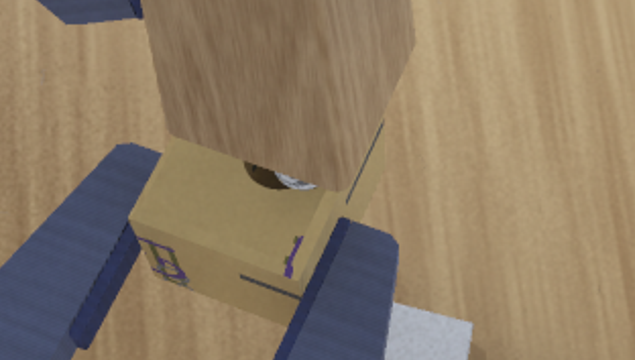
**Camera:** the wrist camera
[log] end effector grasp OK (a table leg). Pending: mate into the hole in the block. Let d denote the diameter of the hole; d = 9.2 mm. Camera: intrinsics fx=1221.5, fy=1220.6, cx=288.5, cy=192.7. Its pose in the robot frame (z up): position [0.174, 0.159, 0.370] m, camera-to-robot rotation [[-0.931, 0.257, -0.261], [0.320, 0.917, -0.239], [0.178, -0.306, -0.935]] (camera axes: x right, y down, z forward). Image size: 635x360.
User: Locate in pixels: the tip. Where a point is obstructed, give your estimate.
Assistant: [304, 162]

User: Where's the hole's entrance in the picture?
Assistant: [281, 155]

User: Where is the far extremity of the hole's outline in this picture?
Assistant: [275, 123]

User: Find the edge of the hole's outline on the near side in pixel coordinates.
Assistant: [286, 189]

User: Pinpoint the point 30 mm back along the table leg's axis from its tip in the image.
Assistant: [281, 13]

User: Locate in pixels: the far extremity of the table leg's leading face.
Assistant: [299, 134]

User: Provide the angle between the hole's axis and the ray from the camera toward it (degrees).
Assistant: 29°

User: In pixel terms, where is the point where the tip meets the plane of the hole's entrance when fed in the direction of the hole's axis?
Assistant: [306, 170]

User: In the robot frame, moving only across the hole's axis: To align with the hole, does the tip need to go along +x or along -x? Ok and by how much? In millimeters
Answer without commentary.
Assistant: +x, 2 mm

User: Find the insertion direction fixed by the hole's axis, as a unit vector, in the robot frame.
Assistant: [-0.20, 0.23, -0.95]

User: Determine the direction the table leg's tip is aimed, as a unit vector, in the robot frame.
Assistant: [-0.20, 0.23, -0.95]

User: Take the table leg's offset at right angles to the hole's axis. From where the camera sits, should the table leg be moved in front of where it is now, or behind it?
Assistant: behind

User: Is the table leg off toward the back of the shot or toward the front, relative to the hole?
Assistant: Toward the front

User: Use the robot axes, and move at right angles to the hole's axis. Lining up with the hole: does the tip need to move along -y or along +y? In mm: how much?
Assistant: -y, 3 mm
